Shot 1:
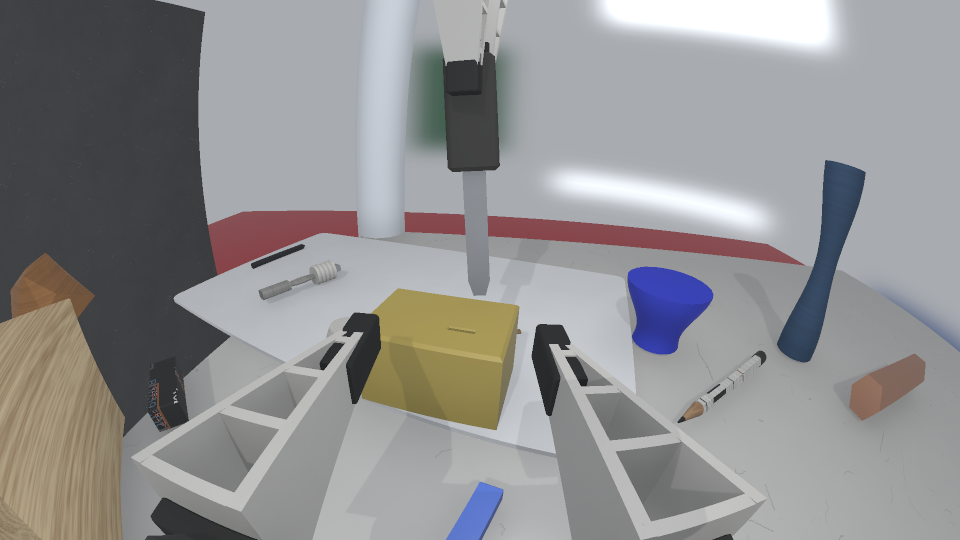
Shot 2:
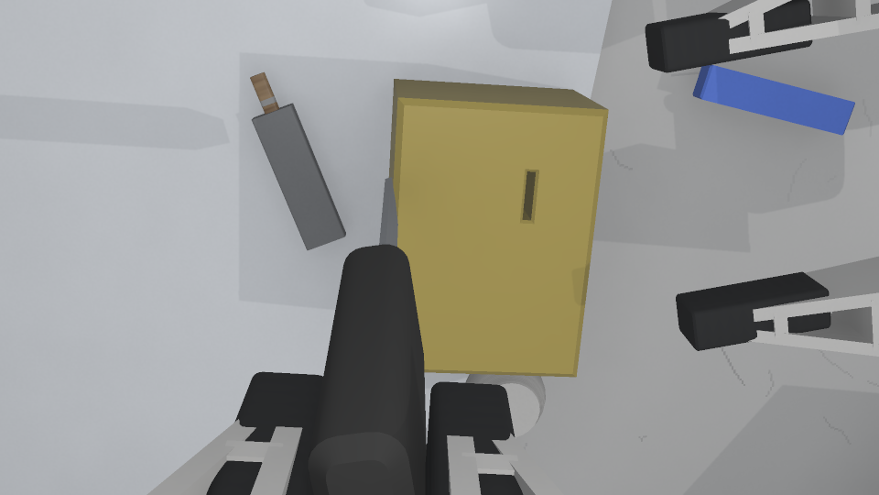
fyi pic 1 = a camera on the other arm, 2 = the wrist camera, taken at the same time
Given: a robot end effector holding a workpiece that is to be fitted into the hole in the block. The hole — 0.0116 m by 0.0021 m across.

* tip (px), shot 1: [479, 295]
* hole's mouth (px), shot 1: [461, 329]
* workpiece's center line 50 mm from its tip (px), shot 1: [475, 195]
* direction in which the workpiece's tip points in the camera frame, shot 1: [0.04, 0.95, 0.31]
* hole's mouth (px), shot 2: [529, 196]
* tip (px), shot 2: [392, 190]
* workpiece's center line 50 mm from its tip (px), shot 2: [386, 279]
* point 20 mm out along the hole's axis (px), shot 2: [545, 219]
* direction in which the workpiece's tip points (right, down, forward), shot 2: [-0.03, -0.37, 0.93]
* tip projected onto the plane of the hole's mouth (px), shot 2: [392, 188]
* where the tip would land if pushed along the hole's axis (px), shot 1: [479, 298]
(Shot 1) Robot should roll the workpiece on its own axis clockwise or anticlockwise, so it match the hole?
clockwise
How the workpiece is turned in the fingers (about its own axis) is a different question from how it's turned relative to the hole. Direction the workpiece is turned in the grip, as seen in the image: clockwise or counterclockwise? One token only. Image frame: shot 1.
counterclockwise
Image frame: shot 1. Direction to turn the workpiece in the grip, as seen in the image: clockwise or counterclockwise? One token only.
clockwise
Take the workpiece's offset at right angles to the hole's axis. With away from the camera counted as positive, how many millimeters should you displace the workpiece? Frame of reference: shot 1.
-30.9 mm
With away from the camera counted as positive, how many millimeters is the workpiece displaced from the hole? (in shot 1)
30.9 mm
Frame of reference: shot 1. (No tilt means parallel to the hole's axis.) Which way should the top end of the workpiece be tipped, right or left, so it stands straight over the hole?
It should be tipped right.
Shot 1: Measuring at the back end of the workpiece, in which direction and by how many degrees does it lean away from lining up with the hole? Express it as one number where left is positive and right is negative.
+4.5°
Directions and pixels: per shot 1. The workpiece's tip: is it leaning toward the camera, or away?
toward
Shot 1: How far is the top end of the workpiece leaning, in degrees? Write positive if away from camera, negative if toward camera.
+3.2°
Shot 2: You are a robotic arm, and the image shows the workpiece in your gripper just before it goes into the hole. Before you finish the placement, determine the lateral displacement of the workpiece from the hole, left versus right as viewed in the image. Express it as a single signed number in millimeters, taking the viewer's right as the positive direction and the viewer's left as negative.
-31.8 mm
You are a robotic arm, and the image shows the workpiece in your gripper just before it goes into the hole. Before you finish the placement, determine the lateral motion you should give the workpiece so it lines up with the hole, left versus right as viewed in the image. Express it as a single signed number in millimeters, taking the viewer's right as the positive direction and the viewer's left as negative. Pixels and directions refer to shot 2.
+31.8 mm
